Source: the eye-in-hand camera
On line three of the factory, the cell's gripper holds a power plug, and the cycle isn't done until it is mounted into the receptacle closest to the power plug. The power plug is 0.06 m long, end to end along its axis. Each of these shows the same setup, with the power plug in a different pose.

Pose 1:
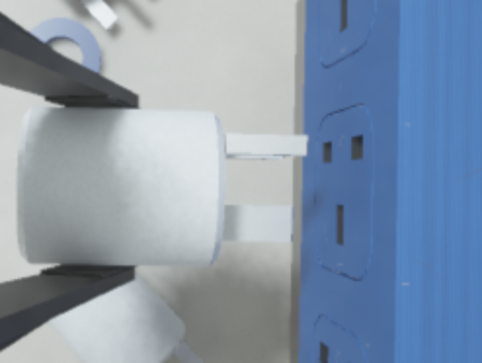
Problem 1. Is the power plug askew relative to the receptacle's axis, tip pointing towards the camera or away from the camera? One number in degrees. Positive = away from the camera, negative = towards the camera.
0

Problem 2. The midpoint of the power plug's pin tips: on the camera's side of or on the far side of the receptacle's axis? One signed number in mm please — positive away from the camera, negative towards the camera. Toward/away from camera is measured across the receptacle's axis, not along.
0.0

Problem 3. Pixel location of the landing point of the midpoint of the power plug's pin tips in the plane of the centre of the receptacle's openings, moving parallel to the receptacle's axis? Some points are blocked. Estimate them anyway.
x=340, y=191

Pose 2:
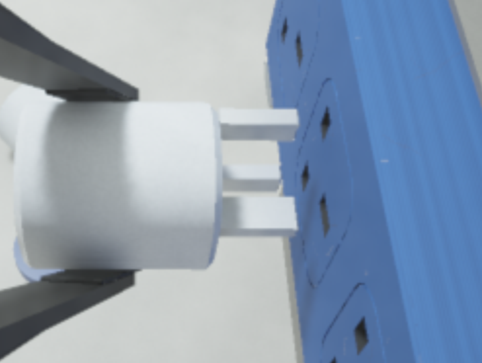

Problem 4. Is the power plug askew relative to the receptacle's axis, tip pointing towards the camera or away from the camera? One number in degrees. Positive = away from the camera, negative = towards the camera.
0

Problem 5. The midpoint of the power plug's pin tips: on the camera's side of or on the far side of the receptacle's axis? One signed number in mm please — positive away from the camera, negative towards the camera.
-0.1

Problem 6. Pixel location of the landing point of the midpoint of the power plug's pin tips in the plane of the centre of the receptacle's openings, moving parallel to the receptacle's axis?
x=320, y=188

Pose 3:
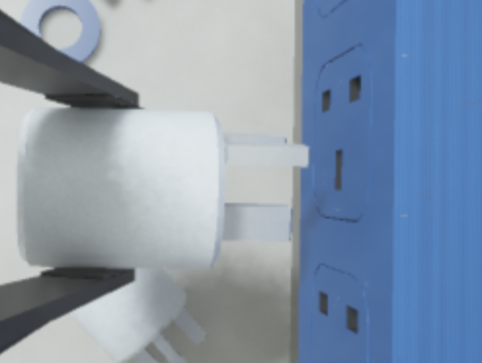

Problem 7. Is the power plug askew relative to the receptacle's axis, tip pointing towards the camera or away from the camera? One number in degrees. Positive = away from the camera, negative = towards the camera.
0

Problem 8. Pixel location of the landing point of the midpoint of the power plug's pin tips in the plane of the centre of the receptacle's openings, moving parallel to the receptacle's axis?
x=337, y=191

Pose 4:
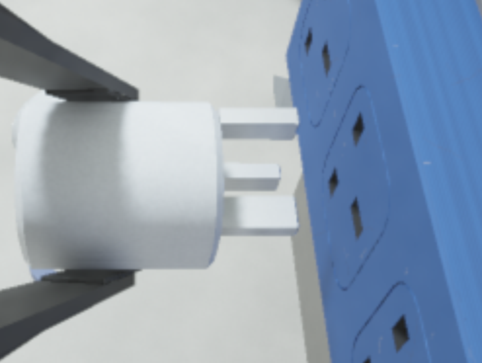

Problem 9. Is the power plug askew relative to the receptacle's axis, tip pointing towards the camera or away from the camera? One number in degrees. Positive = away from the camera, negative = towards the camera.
-1

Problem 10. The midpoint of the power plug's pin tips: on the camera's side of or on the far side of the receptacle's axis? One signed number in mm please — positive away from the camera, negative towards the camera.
-3.5

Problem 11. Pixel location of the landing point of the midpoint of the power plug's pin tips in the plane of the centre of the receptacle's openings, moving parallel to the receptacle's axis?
x=356, y=188

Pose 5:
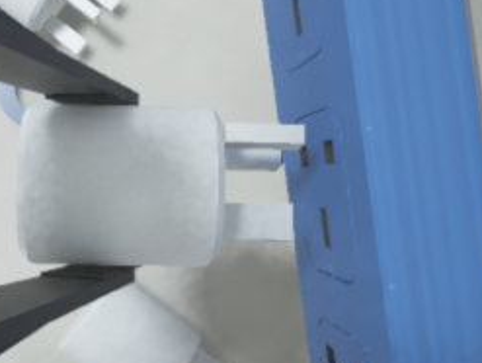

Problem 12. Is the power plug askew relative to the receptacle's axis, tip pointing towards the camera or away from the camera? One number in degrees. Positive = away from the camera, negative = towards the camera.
1

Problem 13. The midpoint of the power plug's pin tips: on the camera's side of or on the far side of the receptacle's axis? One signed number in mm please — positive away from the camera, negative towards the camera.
-0.4

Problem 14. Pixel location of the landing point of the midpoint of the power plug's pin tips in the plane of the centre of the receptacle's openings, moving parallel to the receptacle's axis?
x=320, y=186
